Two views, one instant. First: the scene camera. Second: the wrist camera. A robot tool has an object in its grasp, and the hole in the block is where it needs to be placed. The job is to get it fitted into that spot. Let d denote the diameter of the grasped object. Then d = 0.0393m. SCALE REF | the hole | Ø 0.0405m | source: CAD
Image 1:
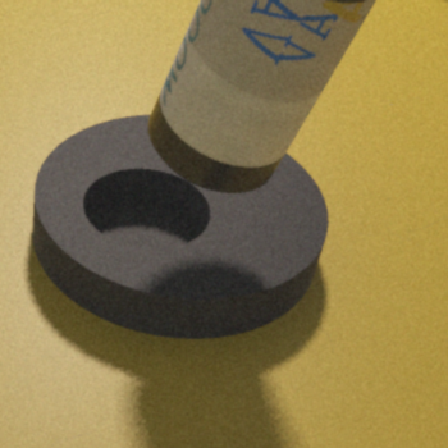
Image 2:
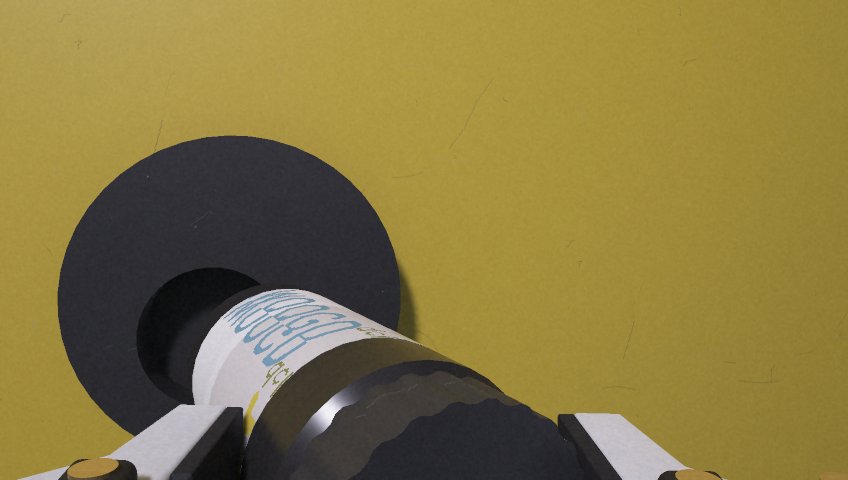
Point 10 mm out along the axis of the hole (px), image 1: (150, 181)
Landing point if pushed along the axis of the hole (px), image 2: (272, 335)
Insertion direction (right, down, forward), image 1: [-0.06, 0.67, 0.74]
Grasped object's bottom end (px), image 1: (209, 148)

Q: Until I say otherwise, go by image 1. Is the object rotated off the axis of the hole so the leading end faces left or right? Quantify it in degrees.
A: Left, 13°

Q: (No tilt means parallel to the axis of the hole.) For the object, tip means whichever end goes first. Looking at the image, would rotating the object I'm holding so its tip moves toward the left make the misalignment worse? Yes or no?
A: Yes

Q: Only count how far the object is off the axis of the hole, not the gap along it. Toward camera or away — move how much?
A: 5.3 mm away from the camera.

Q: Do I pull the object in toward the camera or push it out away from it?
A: Push it out away from the camera, 5.3 mm.
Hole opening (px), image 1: (146, 207)
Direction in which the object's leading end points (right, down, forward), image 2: [-0.45, -0.07, 0.89]
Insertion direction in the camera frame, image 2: [-0.22, -0.07, 0.97]
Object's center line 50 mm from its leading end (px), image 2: (338, 430)
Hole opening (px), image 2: (212, 338)
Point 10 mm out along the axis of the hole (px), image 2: (208, 346)

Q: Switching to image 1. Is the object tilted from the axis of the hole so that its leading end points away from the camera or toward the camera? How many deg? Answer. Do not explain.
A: Away, 4°

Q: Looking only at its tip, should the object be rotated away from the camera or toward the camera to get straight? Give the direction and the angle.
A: Toward the camera, 4°
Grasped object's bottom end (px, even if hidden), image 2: (271, 361)
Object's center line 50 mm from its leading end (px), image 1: (284, 3)
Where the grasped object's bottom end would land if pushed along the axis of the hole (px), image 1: (194, 225)
